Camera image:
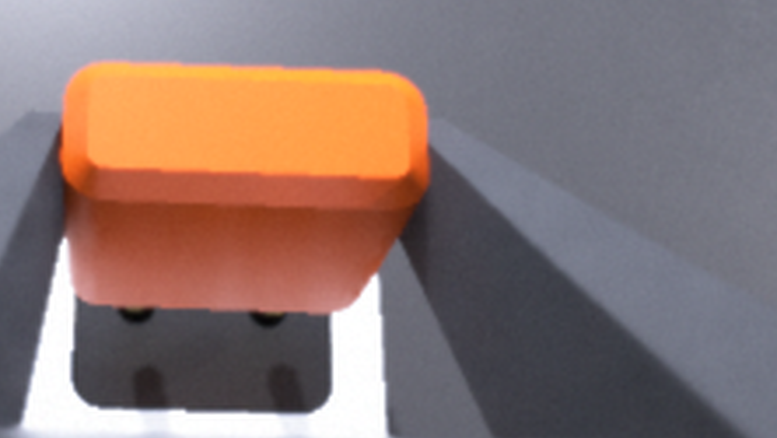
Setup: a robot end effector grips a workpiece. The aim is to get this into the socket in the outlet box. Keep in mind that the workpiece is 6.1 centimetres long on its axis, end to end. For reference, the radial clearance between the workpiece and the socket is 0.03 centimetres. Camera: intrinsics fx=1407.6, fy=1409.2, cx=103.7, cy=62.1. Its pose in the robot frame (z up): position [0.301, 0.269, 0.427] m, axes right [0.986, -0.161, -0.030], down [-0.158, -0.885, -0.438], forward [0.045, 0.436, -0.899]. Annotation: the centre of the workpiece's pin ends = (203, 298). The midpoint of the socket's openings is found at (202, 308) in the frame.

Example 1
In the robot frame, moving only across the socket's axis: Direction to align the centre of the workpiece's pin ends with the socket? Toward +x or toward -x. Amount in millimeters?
0 mm

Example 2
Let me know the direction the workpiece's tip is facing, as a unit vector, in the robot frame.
[-0.04, 0.01, -1.00]

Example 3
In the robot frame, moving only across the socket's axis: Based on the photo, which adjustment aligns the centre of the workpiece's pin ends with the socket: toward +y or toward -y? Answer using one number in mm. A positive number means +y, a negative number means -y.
1

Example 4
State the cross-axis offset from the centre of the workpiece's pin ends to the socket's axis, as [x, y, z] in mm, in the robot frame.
[0.3, 1.0, 0.0]

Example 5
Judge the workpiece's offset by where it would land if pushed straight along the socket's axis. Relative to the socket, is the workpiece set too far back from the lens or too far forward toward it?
Too far forward toward the lens, 1 mm.

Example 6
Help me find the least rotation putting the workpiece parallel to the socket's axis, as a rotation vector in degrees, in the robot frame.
[-1, -2, 0]

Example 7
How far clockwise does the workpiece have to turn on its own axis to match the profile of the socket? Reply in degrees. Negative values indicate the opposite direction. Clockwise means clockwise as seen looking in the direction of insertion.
0
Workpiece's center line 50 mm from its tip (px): (237, 166)
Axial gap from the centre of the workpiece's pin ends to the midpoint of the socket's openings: 8 mm
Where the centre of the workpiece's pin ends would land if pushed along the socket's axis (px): (201, 314)
